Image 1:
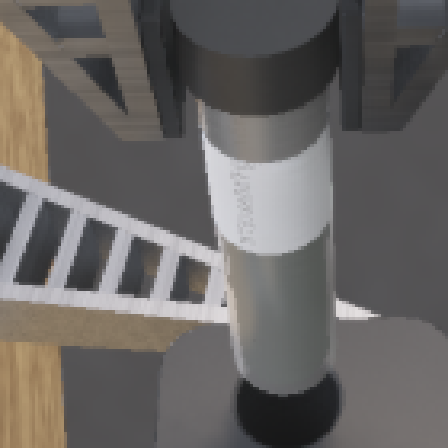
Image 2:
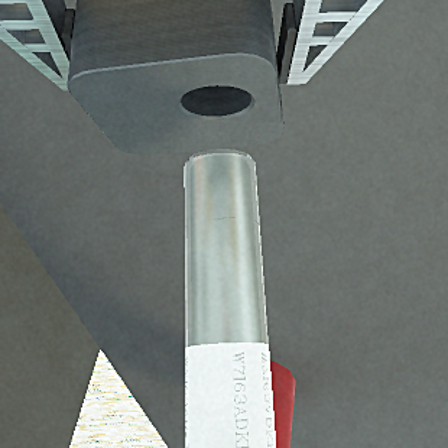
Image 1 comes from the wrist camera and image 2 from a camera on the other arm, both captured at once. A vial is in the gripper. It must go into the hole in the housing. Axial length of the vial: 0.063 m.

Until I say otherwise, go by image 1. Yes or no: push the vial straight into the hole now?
Yes. It's lined up and straight, so push it straight in.
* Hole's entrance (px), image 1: [287, 398]
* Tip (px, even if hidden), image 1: [285, 351]
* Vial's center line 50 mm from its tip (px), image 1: [262, 90]
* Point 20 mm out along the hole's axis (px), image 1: [280, 317]
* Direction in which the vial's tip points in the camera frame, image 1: [0.01, 0.70, 0.71]
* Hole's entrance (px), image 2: [216, 103]
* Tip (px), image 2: [219, 160]
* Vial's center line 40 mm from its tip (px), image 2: [229, 412]
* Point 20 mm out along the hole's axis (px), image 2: [220, 204]
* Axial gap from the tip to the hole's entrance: 12 mm
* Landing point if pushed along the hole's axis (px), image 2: [217, 104]
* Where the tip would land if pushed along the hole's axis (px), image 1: [290, 397]
